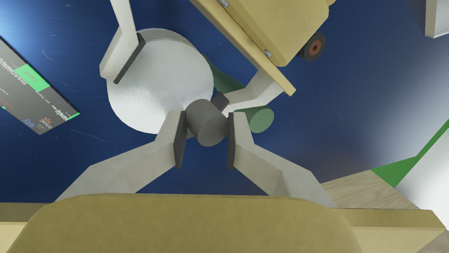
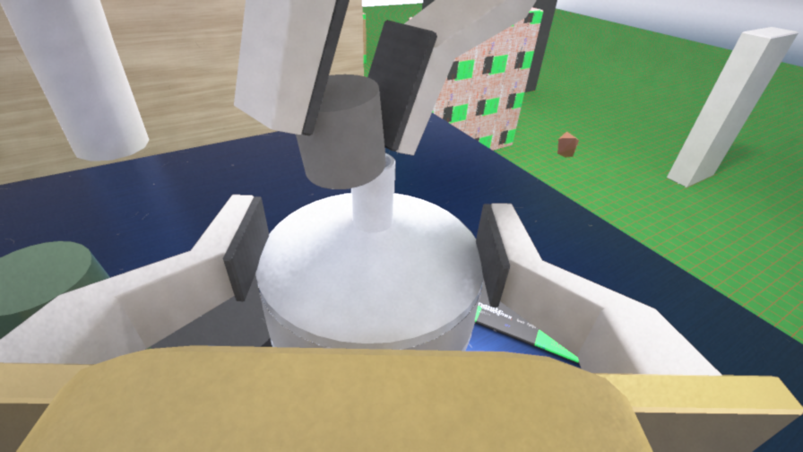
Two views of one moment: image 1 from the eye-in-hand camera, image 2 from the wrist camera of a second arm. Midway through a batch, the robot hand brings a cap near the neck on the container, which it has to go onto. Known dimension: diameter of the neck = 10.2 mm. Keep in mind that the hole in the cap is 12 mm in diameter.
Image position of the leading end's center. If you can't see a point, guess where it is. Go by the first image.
(198, 113)
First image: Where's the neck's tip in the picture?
(177, 119)
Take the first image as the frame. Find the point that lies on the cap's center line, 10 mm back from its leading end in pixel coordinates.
(208, 124)
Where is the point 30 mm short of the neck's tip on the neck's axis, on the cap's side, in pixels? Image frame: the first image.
(197, 161)
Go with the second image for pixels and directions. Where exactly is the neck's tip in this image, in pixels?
(372, 160)
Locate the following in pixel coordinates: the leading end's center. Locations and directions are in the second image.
(346, 166)
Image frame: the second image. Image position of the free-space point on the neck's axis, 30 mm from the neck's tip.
(373, 13)
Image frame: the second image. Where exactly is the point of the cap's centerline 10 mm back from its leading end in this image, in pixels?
(338, 121)
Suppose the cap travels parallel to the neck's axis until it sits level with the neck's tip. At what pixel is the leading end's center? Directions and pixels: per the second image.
(346, 178)
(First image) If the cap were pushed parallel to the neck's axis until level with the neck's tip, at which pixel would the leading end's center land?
(196, 110)
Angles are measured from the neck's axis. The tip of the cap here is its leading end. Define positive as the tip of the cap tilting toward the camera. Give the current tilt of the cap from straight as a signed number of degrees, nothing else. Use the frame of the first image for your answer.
2.4
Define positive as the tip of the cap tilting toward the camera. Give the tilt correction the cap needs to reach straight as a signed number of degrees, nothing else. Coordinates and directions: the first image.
-2.4
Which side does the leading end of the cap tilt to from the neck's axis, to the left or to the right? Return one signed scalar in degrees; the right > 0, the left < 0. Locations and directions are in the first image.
-7.7
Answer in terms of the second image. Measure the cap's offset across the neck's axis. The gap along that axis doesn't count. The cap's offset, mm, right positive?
-6 mm
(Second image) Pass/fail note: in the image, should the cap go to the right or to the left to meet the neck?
To the right
